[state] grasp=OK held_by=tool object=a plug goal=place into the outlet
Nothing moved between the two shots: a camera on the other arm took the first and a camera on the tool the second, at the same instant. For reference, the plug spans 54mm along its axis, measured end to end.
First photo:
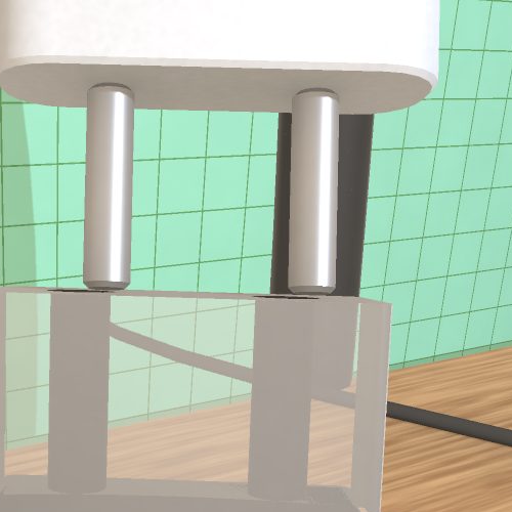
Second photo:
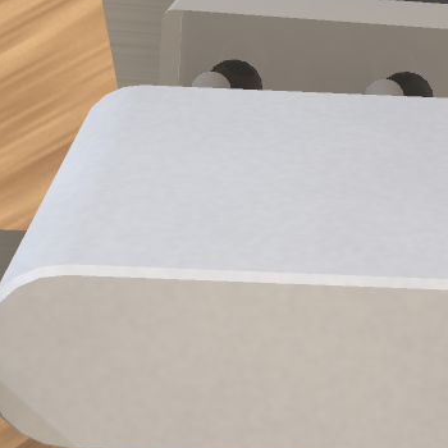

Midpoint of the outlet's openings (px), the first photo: (183, 294)
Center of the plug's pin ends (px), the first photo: (209, 290)
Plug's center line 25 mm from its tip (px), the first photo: (215, 21)
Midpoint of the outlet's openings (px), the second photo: (319, 93)
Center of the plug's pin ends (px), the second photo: (297, 92)
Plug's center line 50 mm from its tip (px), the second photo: (287, 339)
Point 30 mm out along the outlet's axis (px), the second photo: (320, 172)
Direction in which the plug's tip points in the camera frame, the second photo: [-0.01, -0.30, 0.95]
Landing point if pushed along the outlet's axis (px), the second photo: (297, 91)
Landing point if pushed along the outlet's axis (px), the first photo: (209, 295)
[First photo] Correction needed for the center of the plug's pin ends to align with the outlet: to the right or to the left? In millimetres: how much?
Left, 2.4 mm
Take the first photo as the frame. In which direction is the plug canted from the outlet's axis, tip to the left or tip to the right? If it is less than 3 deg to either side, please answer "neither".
neither
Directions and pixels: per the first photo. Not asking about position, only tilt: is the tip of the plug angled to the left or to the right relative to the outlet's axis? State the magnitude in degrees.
Right, 1 deg
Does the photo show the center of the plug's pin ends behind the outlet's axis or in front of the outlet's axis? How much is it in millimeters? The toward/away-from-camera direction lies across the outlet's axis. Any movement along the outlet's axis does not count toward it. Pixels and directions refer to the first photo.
0.0 mm
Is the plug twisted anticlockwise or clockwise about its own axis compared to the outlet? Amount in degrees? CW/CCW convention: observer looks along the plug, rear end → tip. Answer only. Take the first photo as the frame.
Anticlockwise, 2 deg
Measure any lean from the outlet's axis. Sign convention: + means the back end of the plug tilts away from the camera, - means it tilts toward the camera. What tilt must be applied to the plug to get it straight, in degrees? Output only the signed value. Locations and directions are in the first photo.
-7
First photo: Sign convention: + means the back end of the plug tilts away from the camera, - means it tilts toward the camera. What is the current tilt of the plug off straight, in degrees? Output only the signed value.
+7
